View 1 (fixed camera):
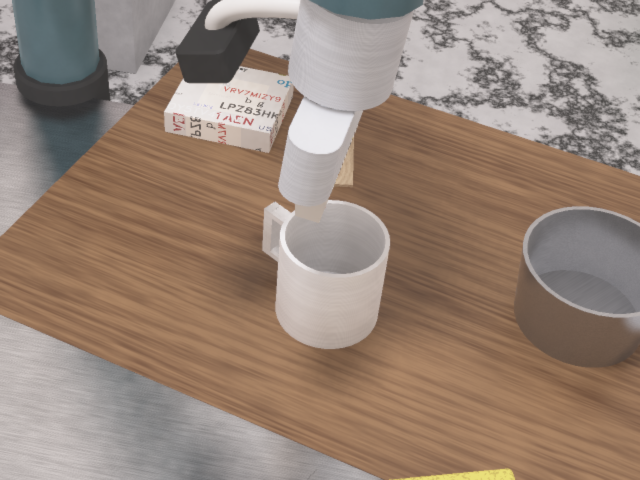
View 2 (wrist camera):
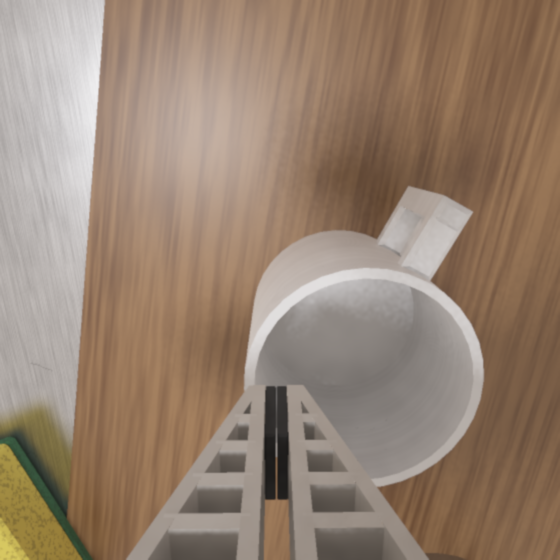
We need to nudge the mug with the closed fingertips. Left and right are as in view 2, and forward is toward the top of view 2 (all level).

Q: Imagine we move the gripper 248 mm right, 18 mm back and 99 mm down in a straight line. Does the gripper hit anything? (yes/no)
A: no
